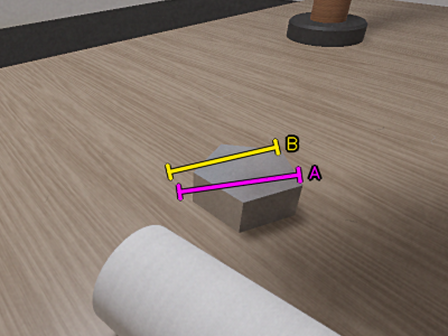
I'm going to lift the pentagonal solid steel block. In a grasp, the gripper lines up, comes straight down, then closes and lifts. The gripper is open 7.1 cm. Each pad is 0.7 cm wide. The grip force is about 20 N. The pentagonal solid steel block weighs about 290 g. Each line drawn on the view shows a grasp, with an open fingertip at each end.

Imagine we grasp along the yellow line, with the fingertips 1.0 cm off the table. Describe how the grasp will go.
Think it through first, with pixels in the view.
Open fingertips: (169, 171) and (276, 147)
Way in: clear.
The fingers overlap it by 1.0 cm from their tips.
They only catch its edge, so the first finger pushes it aside.
Answer: A finger catches its edge, and pushes it aside.
